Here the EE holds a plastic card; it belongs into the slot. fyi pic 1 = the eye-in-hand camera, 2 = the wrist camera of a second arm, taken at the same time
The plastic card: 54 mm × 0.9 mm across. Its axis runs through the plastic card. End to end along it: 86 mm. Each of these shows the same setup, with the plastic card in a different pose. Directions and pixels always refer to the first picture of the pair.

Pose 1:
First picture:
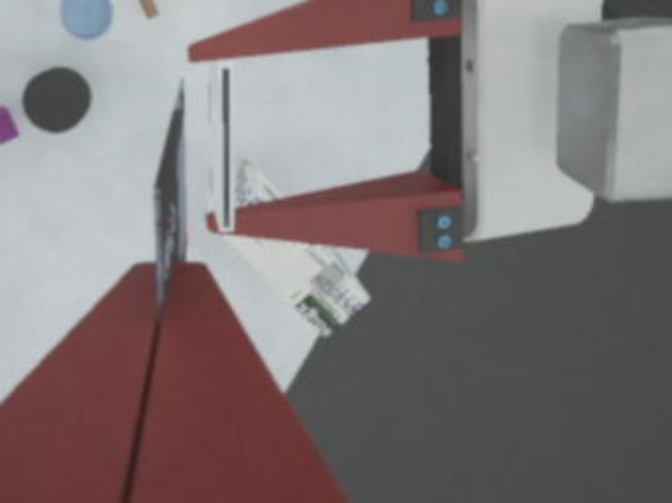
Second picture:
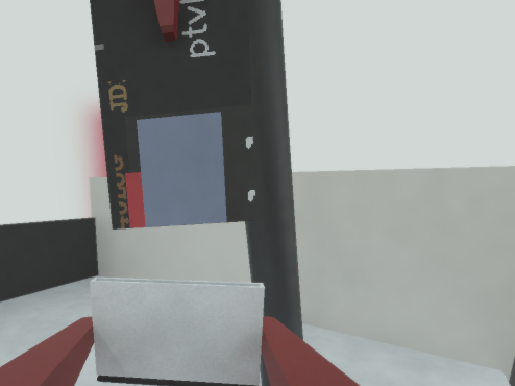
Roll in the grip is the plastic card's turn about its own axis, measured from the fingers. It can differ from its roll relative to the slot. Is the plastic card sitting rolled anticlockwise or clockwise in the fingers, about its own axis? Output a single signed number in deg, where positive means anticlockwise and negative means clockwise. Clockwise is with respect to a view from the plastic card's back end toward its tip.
0
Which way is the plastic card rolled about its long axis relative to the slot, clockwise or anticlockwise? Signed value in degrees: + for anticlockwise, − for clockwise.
0

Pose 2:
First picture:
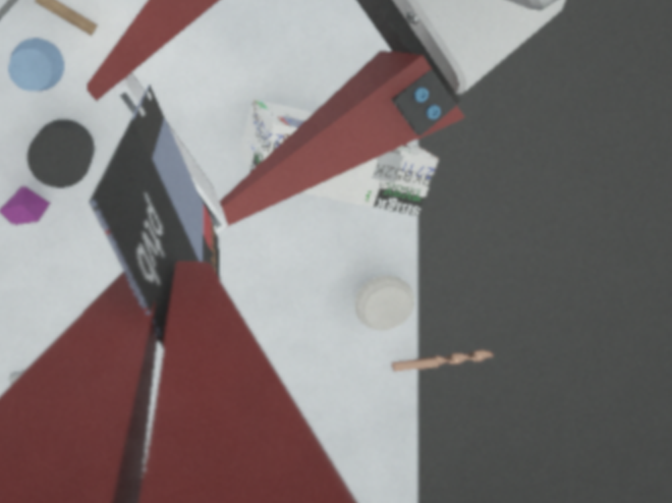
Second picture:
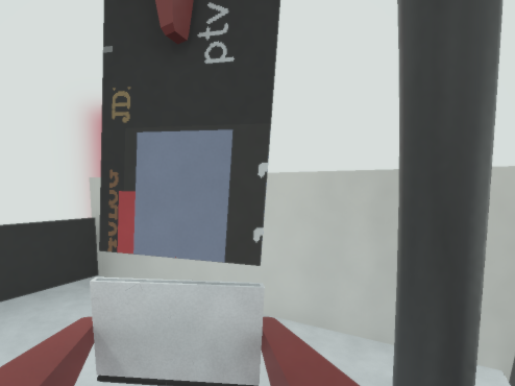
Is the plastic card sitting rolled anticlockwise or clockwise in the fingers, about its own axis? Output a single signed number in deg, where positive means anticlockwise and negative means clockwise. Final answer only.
22
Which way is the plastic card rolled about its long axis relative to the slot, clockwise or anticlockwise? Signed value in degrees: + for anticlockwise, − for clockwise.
-11

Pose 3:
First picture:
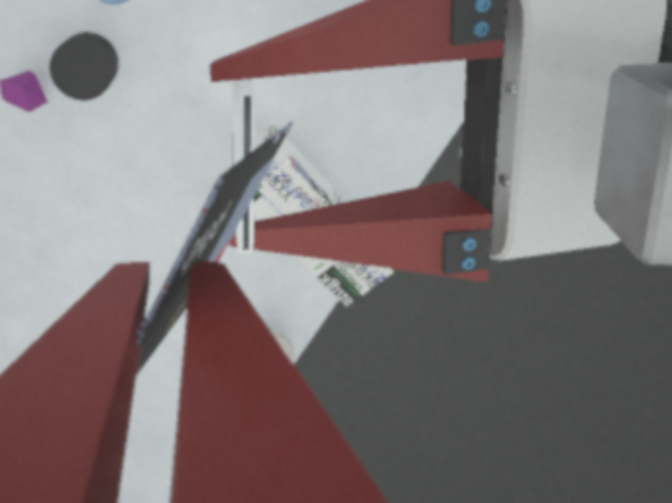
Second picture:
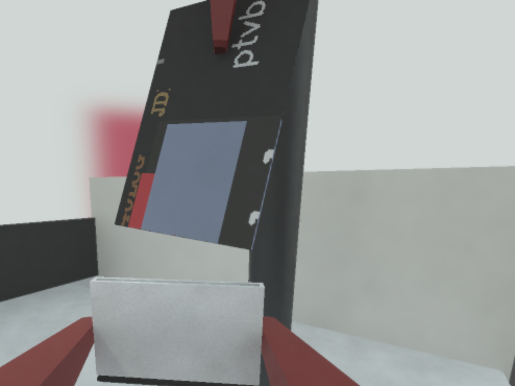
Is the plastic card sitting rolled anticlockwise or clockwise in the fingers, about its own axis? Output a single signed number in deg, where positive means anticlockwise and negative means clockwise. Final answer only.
-27
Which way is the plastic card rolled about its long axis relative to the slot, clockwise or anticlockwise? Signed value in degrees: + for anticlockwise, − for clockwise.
-26

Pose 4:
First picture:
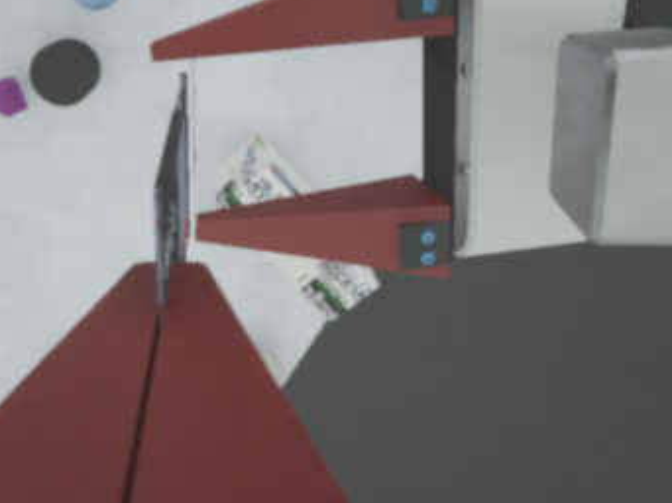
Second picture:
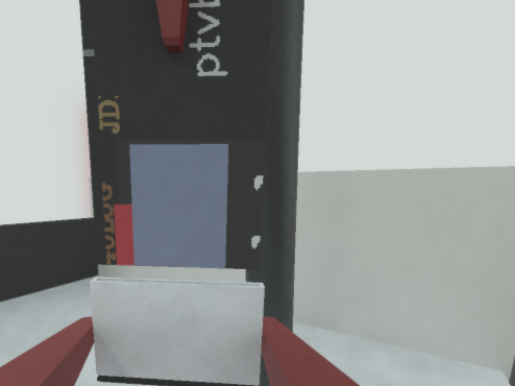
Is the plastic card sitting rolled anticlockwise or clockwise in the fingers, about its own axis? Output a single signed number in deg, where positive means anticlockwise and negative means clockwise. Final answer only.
0
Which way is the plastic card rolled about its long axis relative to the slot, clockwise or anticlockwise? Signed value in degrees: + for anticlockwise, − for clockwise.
0

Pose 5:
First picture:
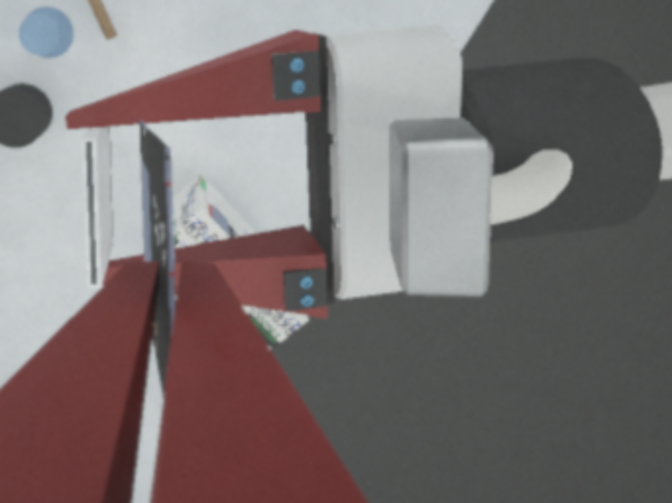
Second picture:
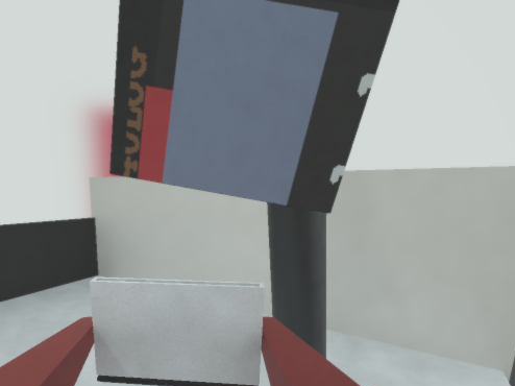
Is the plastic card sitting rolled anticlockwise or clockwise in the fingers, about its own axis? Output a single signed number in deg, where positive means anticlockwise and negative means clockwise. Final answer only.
1
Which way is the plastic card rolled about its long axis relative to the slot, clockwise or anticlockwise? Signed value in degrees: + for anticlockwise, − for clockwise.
1

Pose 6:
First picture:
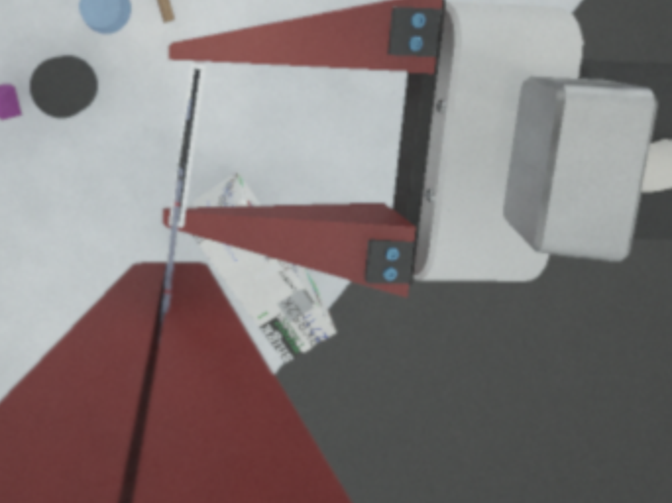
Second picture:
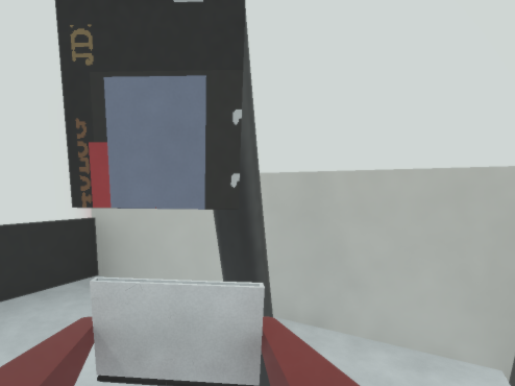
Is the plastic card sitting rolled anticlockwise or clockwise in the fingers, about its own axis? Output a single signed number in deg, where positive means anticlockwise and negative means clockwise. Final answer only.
-7
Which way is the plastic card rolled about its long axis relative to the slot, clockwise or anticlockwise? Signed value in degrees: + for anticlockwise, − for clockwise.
2
